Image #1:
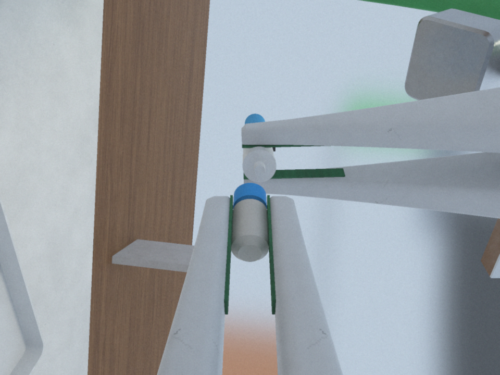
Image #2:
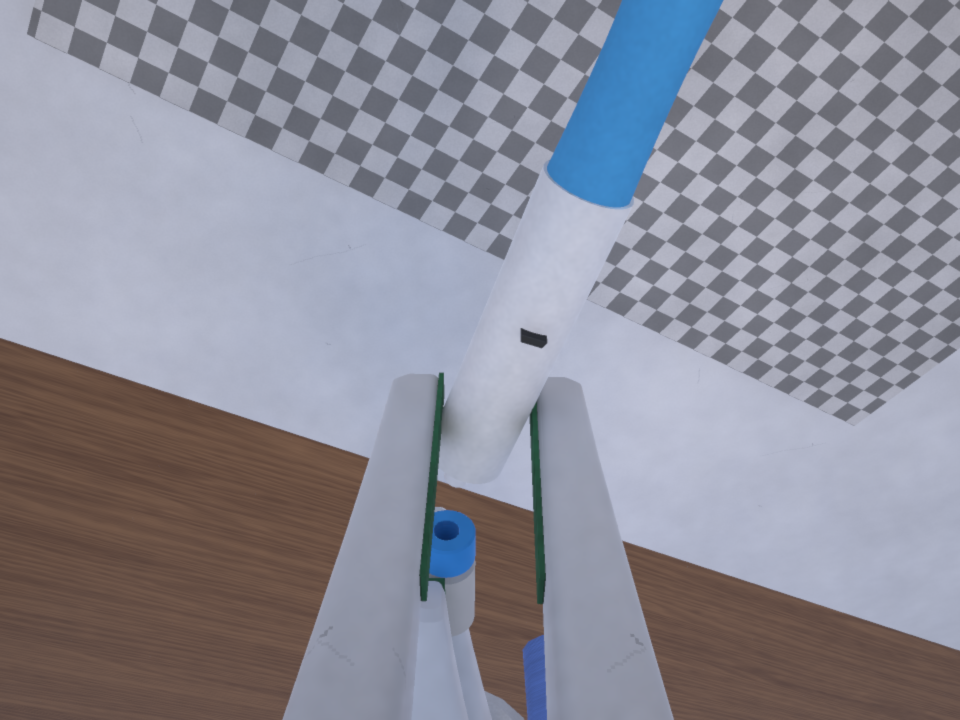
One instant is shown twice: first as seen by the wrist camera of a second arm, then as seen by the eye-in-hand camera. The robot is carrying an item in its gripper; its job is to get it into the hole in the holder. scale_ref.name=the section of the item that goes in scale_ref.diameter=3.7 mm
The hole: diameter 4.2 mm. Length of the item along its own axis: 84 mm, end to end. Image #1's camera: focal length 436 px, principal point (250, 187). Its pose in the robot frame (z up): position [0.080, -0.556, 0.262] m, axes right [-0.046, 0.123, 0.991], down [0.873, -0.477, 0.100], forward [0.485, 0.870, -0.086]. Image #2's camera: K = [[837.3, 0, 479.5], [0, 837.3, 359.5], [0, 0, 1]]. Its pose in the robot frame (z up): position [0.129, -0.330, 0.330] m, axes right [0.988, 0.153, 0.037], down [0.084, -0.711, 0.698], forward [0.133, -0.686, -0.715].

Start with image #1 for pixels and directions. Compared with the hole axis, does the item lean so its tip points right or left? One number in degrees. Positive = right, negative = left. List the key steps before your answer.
Tip at (259, 170)
30 mm back along its center line: (257, 149)
If it were straight, that would be at (258, 125)
The difference has a component of 1.1 px left
At about 2.6 px/mm, that's 1.1 / 2.6 = 0.4 mm
Its tail end leans asin(0.4 / 30) = 1° that way, so its tip points right
=> 1
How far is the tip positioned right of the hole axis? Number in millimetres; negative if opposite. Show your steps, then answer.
Tip at (259, 170), hole at (250, 195)
Gap along the axis ≈ 15.0 mm
Pushed straight in, it lands at (260, 199)
Its miss has a component of 10.7 px right
Scale that way ≈ 3.37 px/mm
Offset = 10.7 / 3.37 = 3.2 mm
=> 3.2
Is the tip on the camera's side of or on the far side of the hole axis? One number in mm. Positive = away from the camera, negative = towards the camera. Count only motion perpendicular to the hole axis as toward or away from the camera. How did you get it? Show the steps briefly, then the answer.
Image #1: tip at (259, 170), hole at (250, 195)
Image #2: tip at (455, 478), hole at (446, 530)
Let g be the gap along the axis, d the offset away from image #1's camera, and s the offset to the right in image #1
s ≈ 3.2 mm
In image #1 it looks 7.9 mm out along the axis: 0.61 g - 0.79 d + 0.02 s = 7.9
In image #2 it looks 1.5 mm across the axis (right is positive): 1.0 d - 0.05 s = 1.5
Solving: g = 15.0 mm, d = 1.7 mm
=> 1.7
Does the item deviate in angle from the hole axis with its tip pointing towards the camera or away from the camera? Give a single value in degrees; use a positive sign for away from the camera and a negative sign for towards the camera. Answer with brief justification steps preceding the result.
Tip at (259, 170)
30 mm back along its center line: (257, 149)
If it were straight, that would be at (258, 125)
The difference has a component of 21.2 px away from the camera
At about 2.26 px/mm, that's 21.2 / 2.26 = 9.4 mm
Its tail end leans asin(9.4 / 30) = 18° that way, so its tip points towards the camera
=> -18
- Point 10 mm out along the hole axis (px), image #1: (250, 175)
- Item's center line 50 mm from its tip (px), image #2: (587, 186)
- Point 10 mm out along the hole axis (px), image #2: (445, 486)
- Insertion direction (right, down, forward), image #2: [-0.01, 0.80, 0.60]
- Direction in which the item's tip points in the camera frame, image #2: [-0.33, 0.76, 0.56]
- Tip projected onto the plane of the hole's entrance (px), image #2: (455, 545)
